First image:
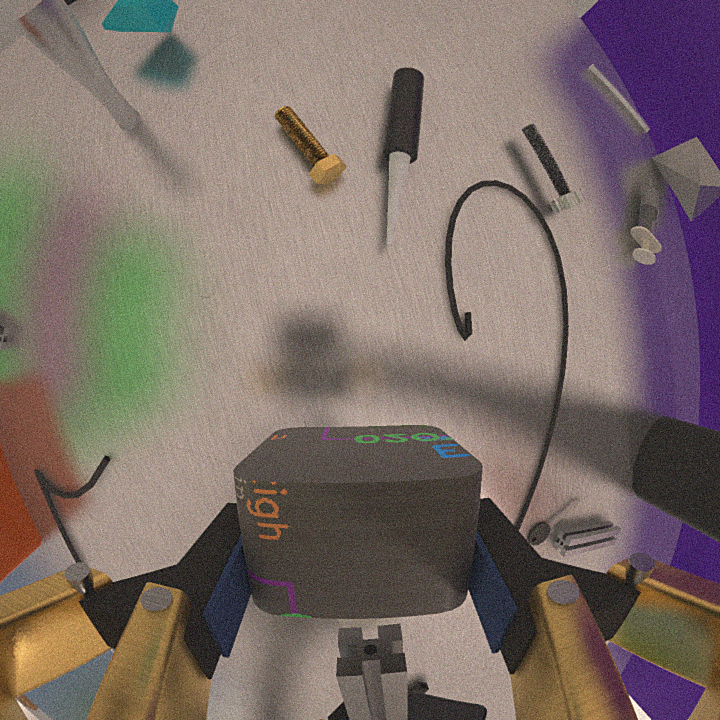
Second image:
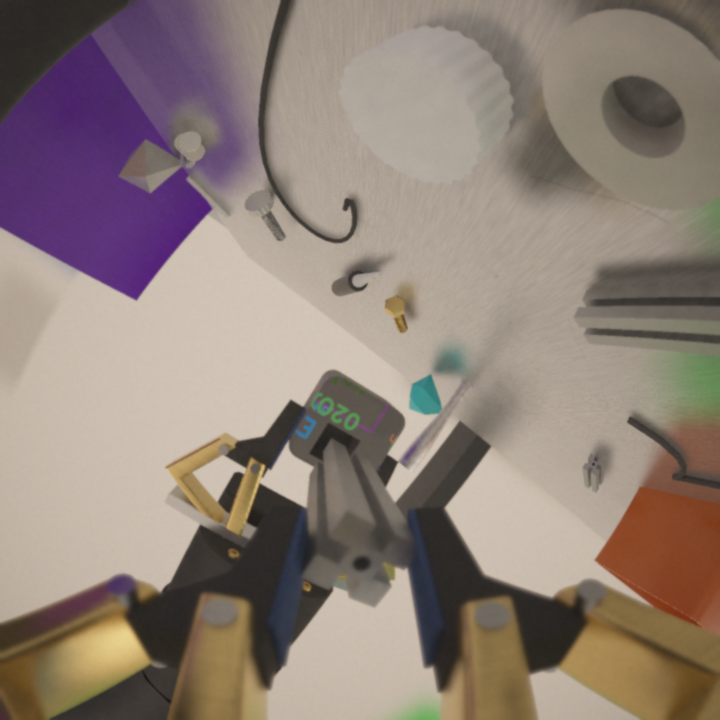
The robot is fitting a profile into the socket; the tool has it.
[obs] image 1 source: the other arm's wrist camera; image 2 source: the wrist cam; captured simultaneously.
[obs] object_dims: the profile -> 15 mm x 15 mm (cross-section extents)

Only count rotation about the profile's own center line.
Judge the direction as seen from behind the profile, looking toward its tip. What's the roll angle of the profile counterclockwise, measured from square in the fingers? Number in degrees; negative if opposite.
-31
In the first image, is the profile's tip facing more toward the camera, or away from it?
Toward
